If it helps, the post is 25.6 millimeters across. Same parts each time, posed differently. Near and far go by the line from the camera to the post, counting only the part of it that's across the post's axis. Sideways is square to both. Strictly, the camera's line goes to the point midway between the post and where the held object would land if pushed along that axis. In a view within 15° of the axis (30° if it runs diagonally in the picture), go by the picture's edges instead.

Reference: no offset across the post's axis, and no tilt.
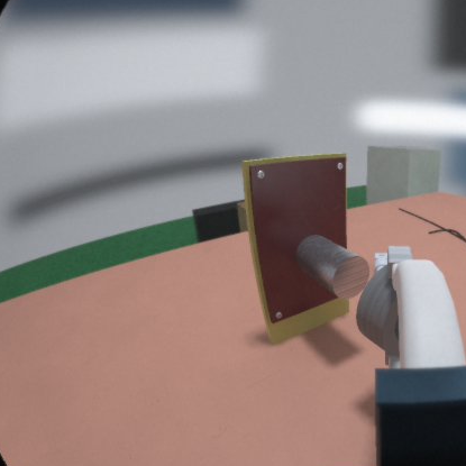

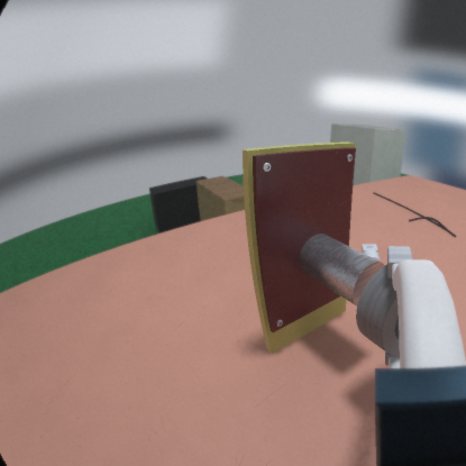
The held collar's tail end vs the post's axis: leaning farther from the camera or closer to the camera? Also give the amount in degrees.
closer, 10 deg

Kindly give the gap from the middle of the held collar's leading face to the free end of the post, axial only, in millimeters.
14.1 mm
